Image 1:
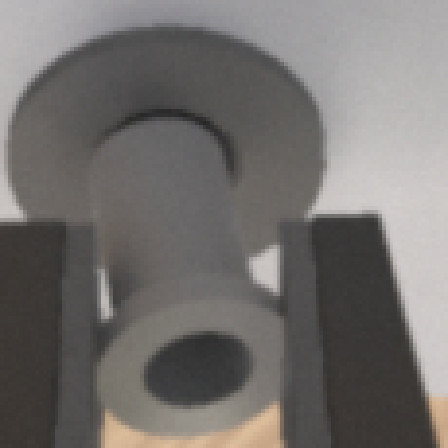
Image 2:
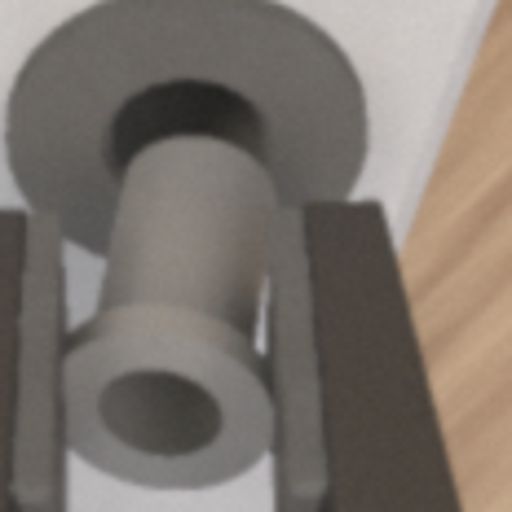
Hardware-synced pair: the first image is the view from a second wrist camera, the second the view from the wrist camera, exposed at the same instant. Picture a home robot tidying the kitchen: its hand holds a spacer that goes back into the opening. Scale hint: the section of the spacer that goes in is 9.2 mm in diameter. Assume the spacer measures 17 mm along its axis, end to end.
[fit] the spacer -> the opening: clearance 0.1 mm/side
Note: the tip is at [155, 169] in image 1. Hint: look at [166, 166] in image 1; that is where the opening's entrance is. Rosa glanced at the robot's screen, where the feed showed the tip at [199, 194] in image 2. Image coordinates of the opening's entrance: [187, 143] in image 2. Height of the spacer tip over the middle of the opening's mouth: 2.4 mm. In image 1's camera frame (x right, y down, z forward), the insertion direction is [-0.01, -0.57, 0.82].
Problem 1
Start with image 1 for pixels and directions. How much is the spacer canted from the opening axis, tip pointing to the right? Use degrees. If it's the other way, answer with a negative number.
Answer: -9
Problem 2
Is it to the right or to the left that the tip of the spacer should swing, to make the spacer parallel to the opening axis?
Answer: right
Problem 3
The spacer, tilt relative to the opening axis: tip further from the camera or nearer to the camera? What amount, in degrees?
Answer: 1 degree nearer
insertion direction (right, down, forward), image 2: [-0.01, -0.55, 0.83]
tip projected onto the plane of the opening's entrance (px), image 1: [155, 145]
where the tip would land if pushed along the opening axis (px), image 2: [198, 167]
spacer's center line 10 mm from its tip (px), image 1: [179, 280]
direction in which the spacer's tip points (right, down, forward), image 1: [-0.16, -0.57, 0.80]
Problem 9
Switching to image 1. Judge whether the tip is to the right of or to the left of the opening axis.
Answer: left
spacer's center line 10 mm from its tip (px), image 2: [178, 314]
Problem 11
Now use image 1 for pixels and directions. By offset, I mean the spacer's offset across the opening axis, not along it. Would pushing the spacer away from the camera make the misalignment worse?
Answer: No
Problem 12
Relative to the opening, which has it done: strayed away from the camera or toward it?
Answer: toward
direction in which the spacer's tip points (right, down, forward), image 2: [0.14, -0.54, 0.83]
